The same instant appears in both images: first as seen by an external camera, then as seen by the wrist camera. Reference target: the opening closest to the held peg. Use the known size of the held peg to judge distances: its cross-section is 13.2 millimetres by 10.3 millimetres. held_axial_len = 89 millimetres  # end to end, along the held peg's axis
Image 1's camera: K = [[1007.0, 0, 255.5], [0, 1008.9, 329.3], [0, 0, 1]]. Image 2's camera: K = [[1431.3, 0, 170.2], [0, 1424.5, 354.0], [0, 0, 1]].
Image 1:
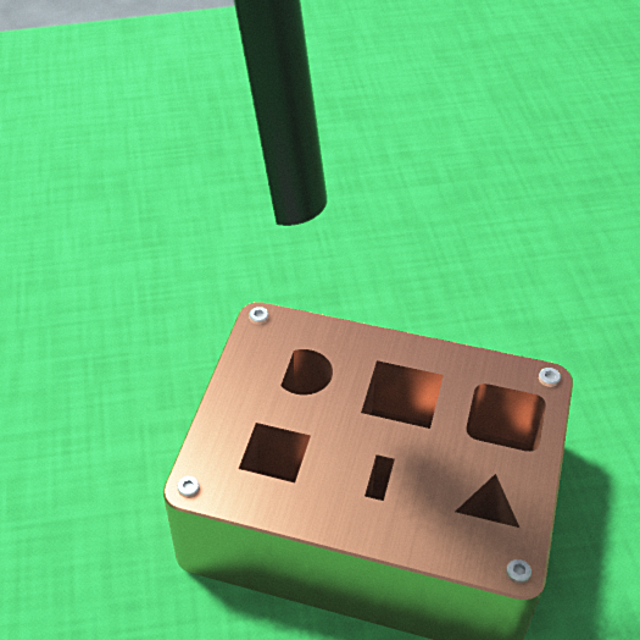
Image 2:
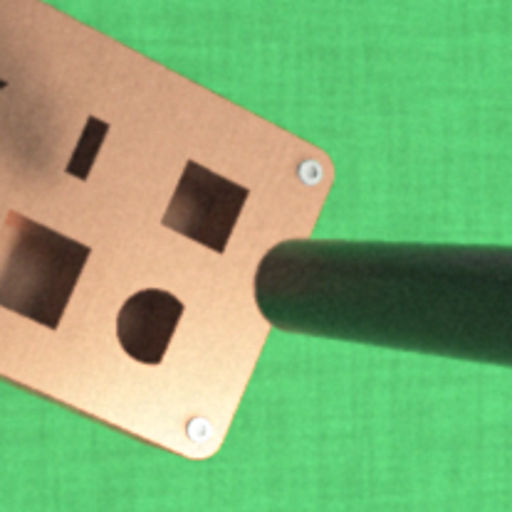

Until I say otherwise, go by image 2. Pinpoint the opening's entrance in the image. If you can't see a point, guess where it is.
x=153, y=326
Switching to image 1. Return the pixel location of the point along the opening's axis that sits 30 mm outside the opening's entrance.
x=303, y=283
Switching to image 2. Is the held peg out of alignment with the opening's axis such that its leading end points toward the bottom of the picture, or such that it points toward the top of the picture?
Up
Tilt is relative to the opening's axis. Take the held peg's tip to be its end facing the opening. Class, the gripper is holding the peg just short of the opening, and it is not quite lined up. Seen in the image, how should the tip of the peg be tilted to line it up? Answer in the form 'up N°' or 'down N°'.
down 4°
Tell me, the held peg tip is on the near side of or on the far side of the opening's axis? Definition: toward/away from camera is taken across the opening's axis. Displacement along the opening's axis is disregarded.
Far side
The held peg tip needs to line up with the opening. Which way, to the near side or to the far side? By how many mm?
Near side, 3.1 mm
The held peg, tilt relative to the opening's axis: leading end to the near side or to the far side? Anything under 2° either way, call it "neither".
Near side
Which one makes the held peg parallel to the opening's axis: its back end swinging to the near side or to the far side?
Near side
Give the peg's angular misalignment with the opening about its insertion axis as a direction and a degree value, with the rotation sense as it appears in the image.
anticlockwise 24 deg
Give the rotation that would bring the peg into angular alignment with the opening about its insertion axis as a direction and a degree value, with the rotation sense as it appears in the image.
clockwise 24 deg
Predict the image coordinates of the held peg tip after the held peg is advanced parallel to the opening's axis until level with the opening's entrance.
x=169, y=290
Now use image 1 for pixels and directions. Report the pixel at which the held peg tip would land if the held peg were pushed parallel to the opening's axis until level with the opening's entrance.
x=294, y=394
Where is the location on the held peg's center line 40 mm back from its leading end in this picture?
x=259, y=6
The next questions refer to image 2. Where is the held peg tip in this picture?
x=295, y=285
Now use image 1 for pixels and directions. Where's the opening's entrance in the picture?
x=303, y=371
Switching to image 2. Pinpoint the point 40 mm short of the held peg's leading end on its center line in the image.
x=467, y=302
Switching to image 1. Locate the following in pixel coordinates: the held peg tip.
x=292, y=202
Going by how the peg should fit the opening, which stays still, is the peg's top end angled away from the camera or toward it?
The top end is angled 3 degrees away from the camera.
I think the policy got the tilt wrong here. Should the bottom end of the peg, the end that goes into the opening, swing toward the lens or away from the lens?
away
